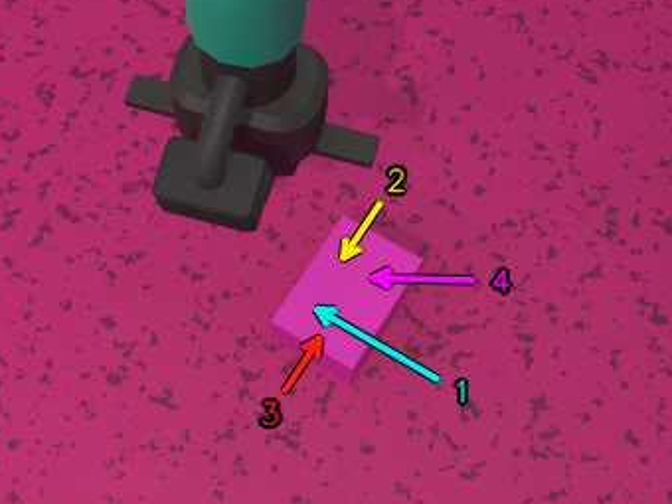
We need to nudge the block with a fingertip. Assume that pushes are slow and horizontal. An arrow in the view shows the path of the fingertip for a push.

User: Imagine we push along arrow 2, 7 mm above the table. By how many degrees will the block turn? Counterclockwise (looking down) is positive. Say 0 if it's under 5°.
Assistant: 18
